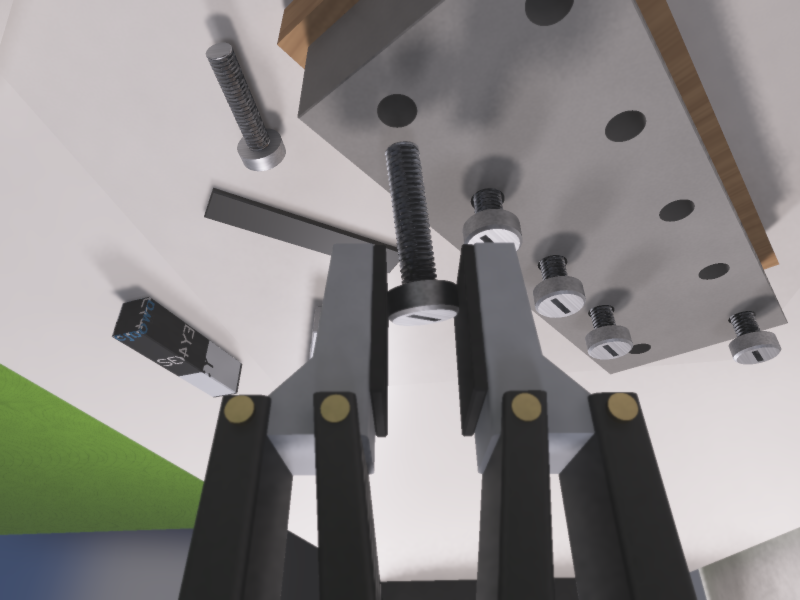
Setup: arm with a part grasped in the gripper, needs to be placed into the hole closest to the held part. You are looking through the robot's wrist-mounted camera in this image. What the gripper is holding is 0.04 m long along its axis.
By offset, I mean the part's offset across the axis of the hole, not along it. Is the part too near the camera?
No
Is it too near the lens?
No
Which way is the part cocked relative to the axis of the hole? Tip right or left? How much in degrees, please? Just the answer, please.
left, 7°
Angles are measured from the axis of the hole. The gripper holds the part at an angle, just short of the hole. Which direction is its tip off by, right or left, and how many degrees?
Left, 7 degrees
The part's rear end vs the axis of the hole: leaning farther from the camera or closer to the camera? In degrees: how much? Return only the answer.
farther, 18°
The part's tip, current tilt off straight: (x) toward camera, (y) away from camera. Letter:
x
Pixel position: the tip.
(401, 149)
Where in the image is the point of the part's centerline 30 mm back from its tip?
(418, 274)
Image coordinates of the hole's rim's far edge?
(397, 127)
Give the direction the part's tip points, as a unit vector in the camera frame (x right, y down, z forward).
[-0.12, -0.96, 0.25]
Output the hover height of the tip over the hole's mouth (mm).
8 mm
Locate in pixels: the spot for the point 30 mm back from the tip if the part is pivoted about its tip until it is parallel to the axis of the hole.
(402, 253)
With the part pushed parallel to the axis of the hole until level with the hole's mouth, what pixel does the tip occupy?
(401, 125)
